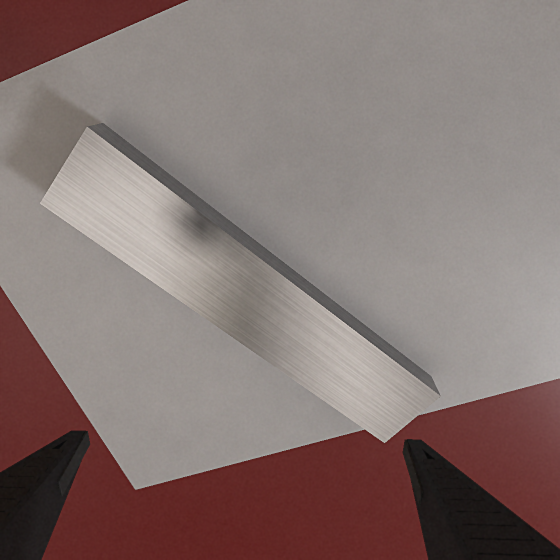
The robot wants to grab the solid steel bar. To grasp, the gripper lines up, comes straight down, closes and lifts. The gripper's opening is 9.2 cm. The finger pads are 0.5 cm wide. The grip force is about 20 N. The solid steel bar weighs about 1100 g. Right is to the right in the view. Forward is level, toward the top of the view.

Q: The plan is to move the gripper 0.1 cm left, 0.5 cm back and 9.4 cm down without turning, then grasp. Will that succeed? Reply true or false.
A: false

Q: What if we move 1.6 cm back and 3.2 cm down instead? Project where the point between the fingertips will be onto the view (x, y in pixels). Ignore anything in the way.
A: (254, 412)

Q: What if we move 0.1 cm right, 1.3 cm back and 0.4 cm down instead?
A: (250, 464)

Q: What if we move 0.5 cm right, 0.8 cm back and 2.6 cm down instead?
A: (265, 406)

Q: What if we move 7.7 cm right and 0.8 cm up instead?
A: (526, 467)

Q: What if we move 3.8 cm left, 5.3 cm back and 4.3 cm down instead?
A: (169, 464)

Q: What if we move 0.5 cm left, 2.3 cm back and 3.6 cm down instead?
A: (243, 418)

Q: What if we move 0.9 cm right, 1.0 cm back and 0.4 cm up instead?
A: (278, 477)
